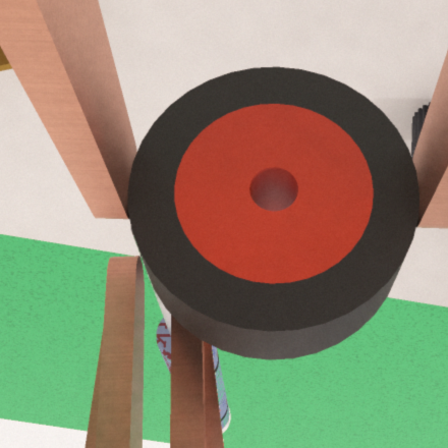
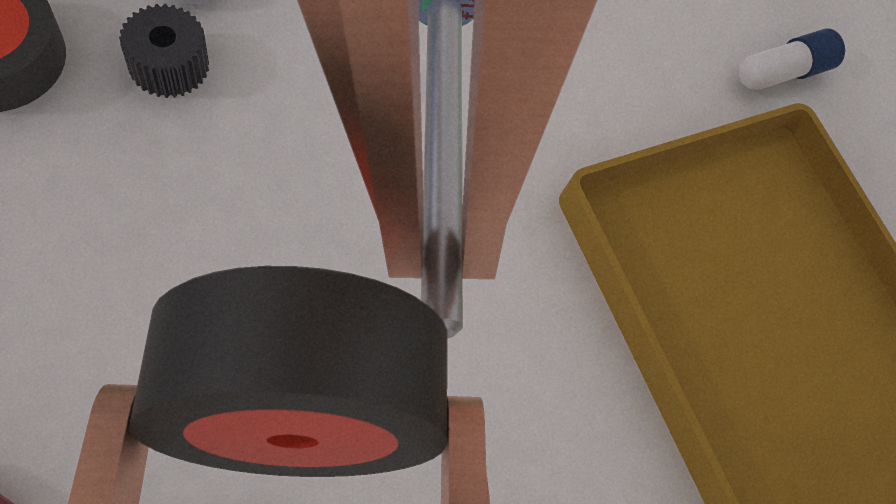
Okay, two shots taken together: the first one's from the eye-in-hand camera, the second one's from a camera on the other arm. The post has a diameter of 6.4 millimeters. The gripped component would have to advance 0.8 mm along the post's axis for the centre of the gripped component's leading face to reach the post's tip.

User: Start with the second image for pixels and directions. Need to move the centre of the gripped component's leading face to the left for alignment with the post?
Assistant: No

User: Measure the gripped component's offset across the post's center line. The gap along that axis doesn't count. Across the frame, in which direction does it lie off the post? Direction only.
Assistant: left

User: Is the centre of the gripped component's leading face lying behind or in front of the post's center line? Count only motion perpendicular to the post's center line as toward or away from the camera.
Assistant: In front

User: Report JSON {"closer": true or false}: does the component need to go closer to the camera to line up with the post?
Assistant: {"closer": false}
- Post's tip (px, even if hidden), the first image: (149, 223)
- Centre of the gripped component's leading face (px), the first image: (272, 232)
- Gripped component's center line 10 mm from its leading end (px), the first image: (273, 207)
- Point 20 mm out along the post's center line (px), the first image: (131, 166)
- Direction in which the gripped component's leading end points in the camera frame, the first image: [-0.01, 0.43, 0.90]
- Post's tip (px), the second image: (441, 333)
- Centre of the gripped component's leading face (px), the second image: (303, 329)
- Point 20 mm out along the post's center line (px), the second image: (439, 470)
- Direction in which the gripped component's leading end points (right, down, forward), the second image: [0.00, -0.88, 0.48]
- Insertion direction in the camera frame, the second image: [0.00, -0.88, 0.48]
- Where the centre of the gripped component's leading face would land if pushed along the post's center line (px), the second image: (304, 324)
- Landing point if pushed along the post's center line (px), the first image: (272, 234)
